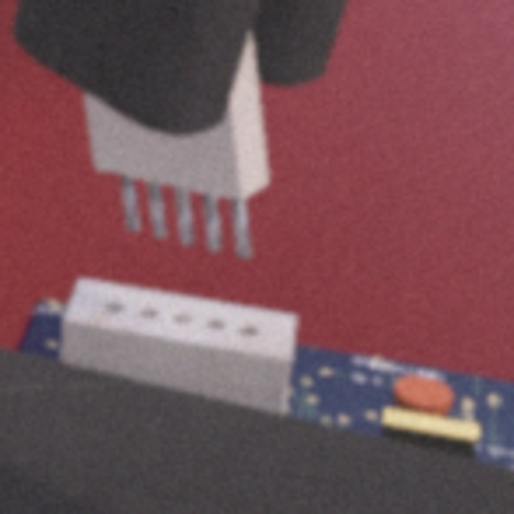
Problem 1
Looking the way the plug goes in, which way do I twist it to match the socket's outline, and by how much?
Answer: Counterclockwise, 28°
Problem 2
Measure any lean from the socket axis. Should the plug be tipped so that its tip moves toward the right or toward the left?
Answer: Its tip should move toward the left.
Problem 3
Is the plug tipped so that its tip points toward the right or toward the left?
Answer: Its tip points toward the right.
